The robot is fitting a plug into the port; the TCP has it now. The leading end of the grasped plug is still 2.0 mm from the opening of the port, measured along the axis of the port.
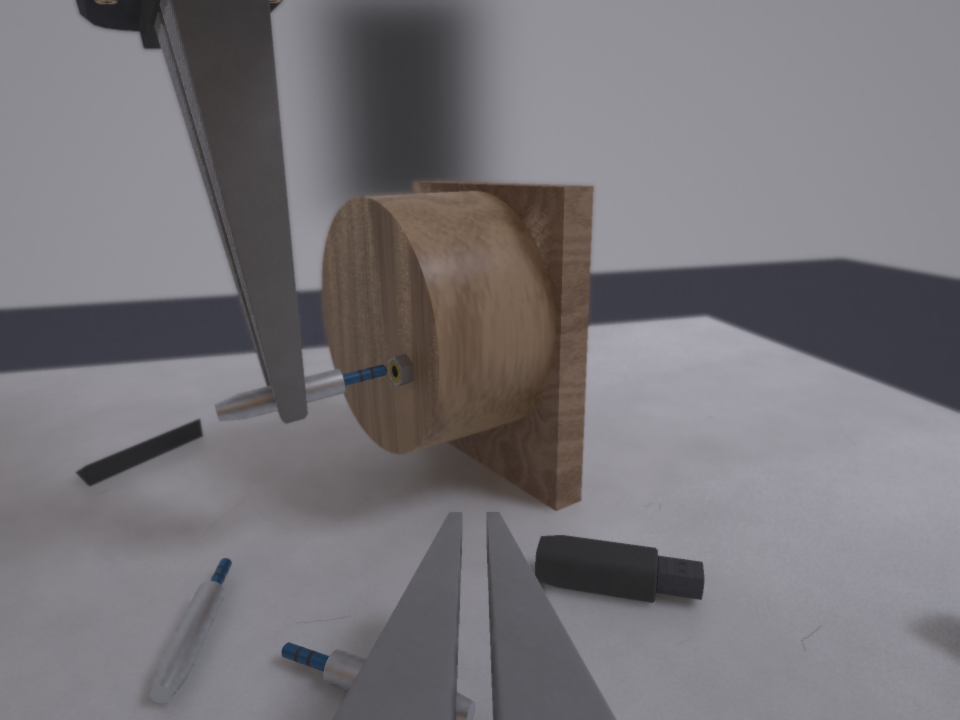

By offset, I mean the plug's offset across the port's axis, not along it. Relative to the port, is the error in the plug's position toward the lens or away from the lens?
Away from the lens

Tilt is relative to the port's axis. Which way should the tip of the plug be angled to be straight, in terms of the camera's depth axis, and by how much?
Away from the camera, 8°

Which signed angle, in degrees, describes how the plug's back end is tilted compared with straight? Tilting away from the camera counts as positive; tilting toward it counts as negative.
+8°

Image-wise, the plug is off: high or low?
High

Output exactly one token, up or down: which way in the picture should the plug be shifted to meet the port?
down

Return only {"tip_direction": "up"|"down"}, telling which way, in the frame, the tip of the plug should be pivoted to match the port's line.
{"tip_direction": "down"}

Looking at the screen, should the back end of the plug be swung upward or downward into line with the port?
upward

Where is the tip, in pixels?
[385, 369]

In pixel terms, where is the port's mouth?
[395, 371]

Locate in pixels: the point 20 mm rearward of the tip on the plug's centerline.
[321, 386]

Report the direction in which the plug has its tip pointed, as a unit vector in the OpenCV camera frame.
[0.88, -0.24, 0.41]

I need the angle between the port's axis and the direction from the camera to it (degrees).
65 degrees

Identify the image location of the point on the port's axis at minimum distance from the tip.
[389, 372]

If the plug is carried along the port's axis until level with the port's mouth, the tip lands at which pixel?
[391, 368]
